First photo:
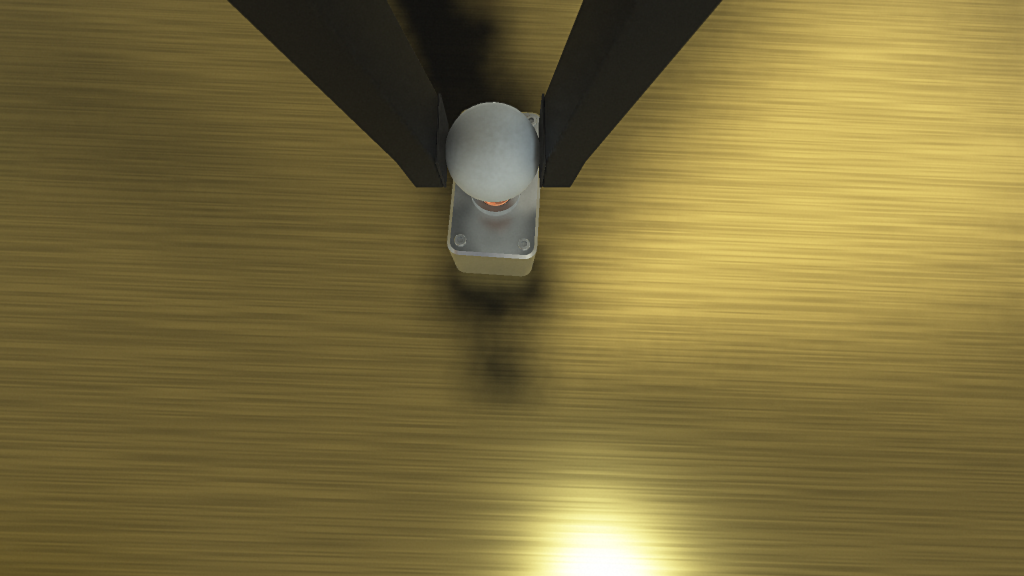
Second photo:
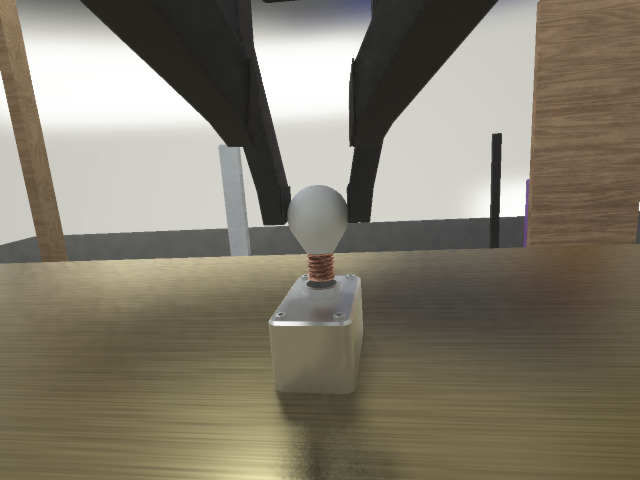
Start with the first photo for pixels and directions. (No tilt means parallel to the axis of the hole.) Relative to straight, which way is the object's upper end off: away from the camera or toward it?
Its upper end is off toward the camera.
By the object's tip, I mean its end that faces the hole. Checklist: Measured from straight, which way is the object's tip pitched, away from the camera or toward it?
The tip is pitched 3° away from the camera.
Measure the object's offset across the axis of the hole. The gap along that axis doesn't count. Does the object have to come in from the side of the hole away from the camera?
No
